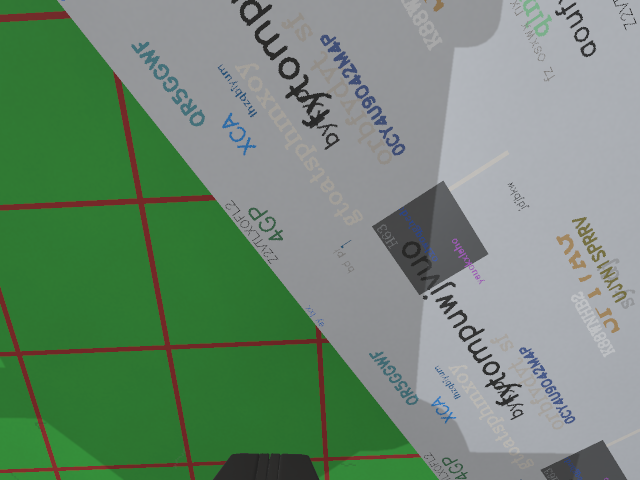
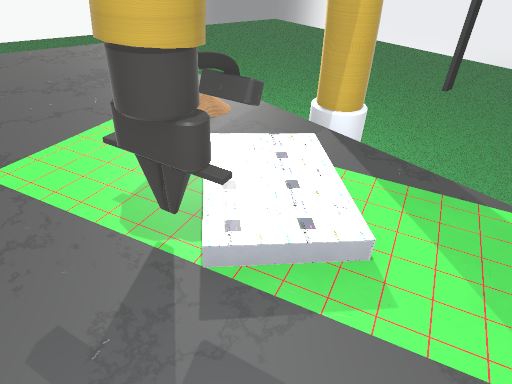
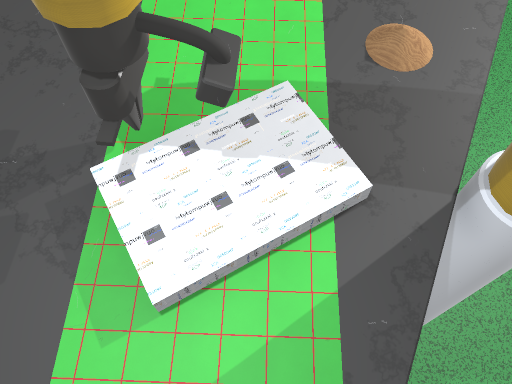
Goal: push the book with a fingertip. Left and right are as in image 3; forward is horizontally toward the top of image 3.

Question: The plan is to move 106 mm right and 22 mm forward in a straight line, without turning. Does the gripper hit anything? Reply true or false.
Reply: true
